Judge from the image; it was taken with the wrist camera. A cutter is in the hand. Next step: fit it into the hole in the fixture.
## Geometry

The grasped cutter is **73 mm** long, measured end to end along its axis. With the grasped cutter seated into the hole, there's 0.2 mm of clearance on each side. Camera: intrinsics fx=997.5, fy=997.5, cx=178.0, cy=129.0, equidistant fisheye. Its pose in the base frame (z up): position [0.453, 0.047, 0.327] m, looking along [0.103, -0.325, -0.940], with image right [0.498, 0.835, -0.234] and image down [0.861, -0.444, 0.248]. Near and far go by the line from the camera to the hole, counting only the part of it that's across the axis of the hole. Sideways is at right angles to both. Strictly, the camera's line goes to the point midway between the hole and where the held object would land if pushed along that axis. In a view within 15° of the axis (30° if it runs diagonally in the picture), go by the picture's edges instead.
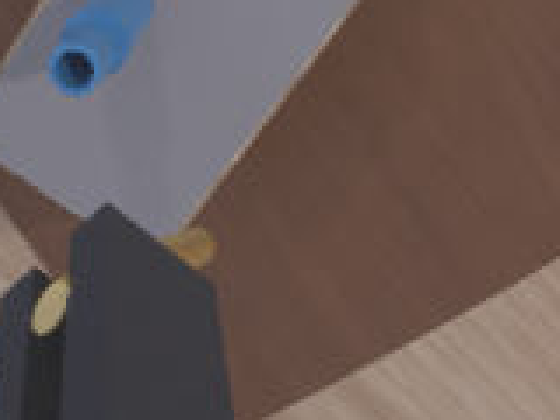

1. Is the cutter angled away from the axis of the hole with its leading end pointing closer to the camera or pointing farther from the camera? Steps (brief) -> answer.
Leading end at (196, 245)
50 mm back along its center line: (112, 281)
If it were straight, that would be at (160, 400)
The difference has a component of 78.1 px closer to the camera
At about 6.06 px/mm, that's 78.1 / 6.06 = 12.9 mm
Its tail end leans asin(12.9 / 50) = 15° that way, so its leading end points farther from the camera
=> Farther
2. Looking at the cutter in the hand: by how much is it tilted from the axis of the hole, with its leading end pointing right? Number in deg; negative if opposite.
+15
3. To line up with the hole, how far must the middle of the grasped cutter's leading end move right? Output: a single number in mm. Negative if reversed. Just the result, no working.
-33.9
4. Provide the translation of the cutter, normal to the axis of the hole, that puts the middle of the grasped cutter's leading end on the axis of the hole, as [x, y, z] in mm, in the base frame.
[-37.9, -4.6, 5.3]
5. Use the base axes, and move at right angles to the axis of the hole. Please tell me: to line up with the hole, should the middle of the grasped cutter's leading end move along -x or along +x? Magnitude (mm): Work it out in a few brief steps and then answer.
Move right ≈ -33.9 mm, along [0.81, 0.58, -0.14]
Move farther from the camera ≈ -18.3 mm, along [0.58, -0.82, -0.03]
x: -33.9 × 0.81 + -18.3 × 0.58 = -38.1 mm
=> 38.1 mm -x
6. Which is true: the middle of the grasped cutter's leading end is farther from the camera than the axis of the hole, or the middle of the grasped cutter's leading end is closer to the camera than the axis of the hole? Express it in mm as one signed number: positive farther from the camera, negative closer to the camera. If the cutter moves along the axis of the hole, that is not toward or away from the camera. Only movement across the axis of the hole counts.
+18.3
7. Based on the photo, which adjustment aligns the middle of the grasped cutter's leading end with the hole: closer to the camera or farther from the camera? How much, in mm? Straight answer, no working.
18.3 mm closer
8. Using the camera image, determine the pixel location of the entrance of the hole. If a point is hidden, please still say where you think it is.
(74, 70)
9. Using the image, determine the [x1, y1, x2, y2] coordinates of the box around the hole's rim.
[54, 50, 93, 89]
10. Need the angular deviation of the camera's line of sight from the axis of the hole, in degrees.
20
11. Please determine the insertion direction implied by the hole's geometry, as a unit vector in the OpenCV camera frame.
[0.12, -0.33, 0.94]
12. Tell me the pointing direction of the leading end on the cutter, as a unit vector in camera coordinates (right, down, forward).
[0.25, 0.01, 0.97]
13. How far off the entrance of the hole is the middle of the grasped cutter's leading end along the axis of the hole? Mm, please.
9.8 mm
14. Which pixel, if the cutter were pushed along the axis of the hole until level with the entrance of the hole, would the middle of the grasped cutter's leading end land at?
(201, 223)
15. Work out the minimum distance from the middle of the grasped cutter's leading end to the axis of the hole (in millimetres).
38.5
